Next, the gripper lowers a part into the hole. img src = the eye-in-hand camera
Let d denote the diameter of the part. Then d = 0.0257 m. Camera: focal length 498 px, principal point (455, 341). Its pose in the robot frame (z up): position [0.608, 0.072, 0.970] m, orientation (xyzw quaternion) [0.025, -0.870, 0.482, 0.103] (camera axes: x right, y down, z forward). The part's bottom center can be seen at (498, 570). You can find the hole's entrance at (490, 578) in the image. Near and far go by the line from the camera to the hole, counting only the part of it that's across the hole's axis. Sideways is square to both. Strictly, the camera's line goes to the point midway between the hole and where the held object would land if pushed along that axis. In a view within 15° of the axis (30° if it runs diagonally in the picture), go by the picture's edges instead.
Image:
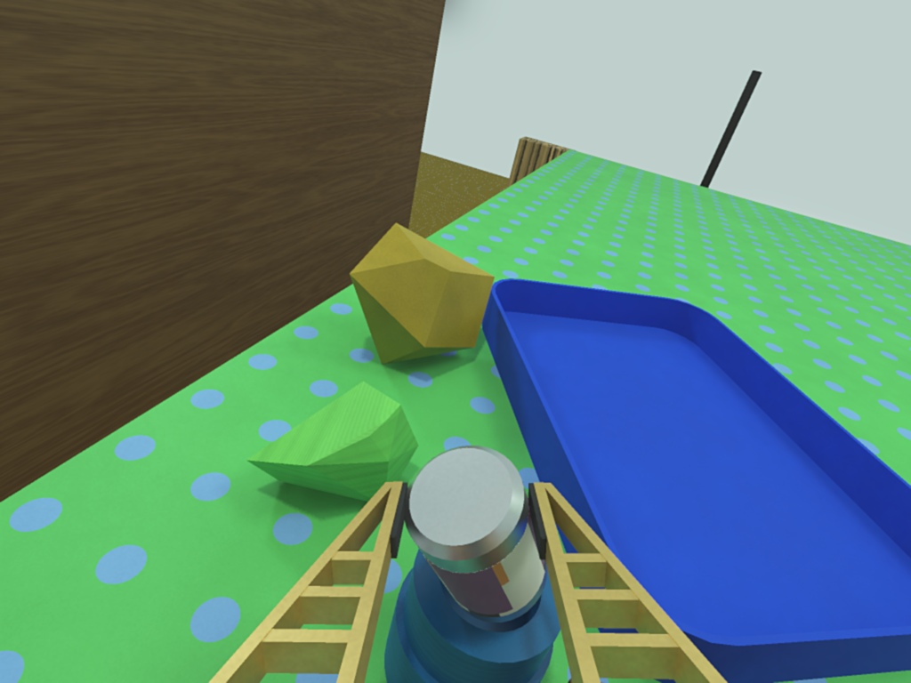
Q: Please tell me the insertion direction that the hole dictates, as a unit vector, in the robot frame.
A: [0.00, 0.00, -1.00]
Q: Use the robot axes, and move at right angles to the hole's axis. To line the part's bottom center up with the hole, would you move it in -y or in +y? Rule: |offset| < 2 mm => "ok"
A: ok
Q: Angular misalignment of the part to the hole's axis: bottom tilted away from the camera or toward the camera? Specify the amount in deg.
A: Away, 22.1°
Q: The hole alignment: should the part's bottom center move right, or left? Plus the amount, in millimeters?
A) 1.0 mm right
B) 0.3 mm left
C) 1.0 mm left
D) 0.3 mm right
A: C
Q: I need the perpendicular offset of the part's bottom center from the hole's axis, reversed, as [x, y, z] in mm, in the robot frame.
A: [0.5, -1.1, 0.0]
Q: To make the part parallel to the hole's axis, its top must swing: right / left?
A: Right
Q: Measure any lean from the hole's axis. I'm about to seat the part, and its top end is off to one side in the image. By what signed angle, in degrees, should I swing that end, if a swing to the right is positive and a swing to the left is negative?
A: 19.1°
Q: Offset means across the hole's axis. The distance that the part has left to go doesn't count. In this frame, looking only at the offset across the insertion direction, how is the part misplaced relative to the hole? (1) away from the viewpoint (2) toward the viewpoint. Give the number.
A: 2
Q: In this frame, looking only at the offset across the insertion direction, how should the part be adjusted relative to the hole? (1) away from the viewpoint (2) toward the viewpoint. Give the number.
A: 1
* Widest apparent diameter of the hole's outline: 109 px
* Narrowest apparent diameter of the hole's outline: 90 px
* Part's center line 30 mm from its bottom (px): (470, 515)
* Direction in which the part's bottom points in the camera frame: [0.26, 0.70, 0.66]
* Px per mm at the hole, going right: 3.9
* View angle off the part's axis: 24.1°
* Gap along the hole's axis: 5.4 mm
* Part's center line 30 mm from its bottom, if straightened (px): (531, 490)
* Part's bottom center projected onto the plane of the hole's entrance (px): (493, 582)
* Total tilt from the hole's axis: 28.9°
